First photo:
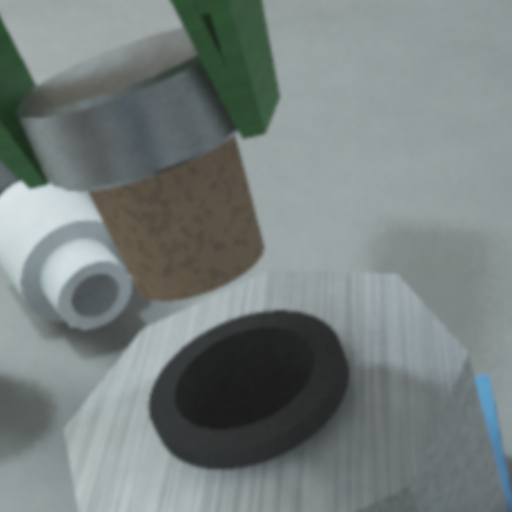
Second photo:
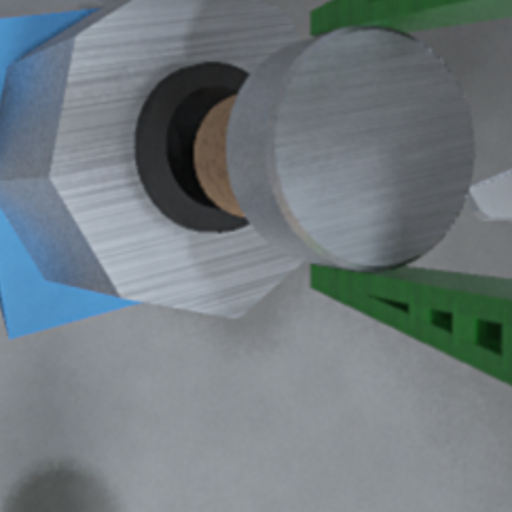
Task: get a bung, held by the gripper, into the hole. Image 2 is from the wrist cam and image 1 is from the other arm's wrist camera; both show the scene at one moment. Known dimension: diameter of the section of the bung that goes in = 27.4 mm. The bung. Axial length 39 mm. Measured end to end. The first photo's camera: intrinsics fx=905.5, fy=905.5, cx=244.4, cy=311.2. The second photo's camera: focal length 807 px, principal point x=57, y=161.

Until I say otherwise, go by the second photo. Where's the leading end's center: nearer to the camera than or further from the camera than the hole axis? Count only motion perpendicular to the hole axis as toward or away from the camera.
nearer
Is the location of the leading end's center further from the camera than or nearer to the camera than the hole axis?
nearer
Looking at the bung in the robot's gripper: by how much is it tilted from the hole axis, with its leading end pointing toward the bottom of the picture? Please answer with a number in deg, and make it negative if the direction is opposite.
-1
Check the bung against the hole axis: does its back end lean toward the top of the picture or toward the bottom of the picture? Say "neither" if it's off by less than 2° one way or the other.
neither
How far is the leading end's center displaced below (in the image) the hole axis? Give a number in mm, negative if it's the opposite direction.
2
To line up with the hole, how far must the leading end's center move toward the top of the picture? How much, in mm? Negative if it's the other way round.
2
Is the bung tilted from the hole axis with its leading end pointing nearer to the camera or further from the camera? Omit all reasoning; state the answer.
further
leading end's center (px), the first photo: x=201, y=265
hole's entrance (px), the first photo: x=243, y=375
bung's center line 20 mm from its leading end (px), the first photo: x=163, y=167
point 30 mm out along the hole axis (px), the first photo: x=186, y=249
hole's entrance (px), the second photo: x=218, y=147
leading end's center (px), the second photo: x=250, y=155
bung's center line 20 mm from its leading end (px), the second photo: x=308, y=151
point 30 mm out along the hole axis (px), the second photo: x=308, y=137
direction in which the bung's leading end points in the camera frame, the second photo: [-0.28, 0.02, 0.96]
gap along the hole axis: 21 mm
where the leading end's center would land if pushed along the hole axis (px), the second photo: x=191, y=160
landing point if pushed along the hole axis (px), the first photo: x=238, y=351
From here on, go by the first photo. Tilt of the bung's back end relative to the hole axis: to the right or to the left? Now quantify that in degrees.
3° right
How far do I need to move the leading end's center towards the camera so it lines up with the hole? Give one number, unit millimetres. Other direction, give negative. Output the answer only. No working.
8
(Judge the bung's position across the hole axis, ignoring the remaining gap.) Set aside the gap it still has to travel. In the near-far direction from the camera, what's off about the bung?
It's too far from the camera.
